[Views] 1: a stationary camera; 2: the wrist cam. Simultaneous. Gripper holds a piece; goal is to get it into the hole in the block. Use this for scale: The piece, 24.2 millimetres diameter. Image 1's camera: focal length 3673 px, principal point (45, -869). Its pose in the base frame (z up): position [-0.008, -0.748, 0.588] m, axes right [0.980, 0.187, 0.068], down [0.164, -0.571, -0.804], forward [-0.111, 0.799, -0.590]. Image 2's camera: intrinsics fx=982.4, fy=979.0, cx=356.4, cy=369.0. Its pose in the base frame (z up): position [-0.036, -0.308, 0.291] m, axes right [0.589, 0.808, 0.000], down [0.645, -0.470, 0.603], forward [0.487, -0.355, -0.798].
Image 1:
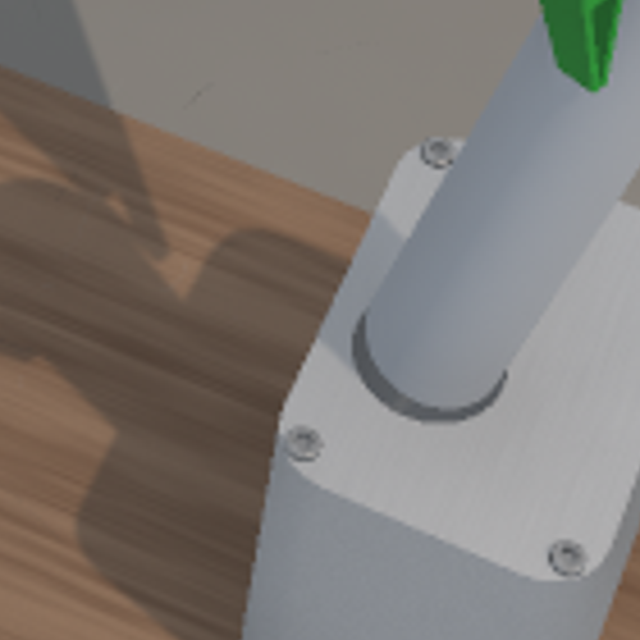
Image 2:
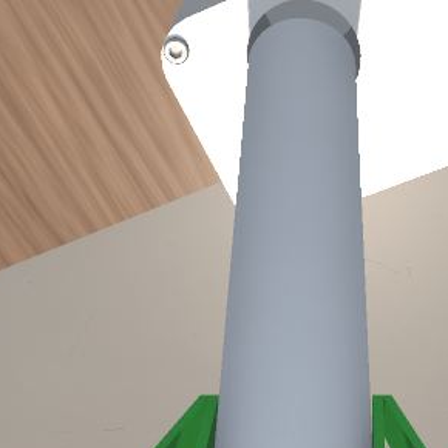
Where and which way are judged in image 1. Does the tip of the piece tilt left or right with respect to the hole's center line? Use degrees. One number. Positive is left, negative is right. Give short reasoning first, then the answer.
Tip at (435, 339)
50 mm back along its center line: (530, 186)
If it were straight, that would be at (476, 145)
The difference has a component of 61.1 px right
At about 6.49 px/mm, that's 61.1 / 6.49 = 9.4 mm
Its rear end leans asin(9.4 / 50) = 11° that way, so its tip points left
Final answer: +11
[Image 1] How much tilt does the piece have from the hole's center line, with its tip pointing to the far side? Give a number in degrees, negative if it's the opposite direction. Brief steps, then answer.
Tip at (435, 339)
50 mm back along its center line: (530, 186)
If it were straight, that would be at (476, 145)
The difference has a component of 22.3 px to the near side
At about 5.08 px/mm, that's 22.3 / 5.08 = 4.4 mm
Its rear end leans asin(4.4 / 50) = 5° that way, so its tip points to the far side
Final answer: +5
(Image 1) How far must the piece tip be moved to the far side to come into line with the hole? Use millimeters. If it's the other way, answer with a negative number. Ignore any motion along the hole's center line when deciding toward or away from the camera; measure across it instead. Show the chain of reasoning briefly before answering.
Image 1: tip at (435, 339), hole at (430, 354)
Image 2: tip at (302, 67), hole at (303, 57)
Let g be the gap along the axis, d the offset away from image 1's camera, and s the offset to the right in image 1
s ≈ 0.3 mm
In image 1 it looks 2.6 mm out along the axis: 0.6 g + 0.8 d = 2.6
In image 2 it looks 2.2 mm out along the axis: 0.34 g - 0.61 d + 0.71 s = 2.2
Solving: g = 5.0 mm, d = -0.5 mm
Final answer: +0.5
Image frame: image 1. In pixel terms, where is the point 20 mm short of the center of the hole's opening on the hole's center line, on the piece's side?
(446, 280)
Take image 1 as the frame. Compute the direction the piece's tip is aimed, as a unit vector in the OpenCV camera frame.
[-0.23, 0.70, 0.68]
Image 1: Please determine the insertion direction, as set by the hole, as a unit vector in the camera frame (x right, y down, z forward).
[-0.07, 0.80, 0.59]
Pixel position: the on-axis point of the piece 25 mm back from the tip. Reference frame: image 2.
(300, 133)
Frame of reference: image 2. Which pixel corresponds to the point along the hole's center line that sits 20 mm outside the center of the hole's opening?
(299, 90)
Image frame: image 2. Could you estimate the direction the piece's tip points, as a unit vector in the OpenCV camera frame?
[-0.02, -0.75, 0.66]
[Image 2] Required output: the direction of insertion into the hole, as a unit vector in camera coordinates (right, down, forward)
[0.00, -0.60, 0.80]
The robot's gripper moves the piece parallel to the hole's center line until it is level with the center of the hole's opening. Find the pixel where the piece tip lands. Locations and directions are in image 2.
(303, 59)
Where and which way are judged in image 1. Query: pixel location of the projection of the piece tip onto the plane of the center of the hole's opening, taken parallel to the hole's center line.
(431, 357)
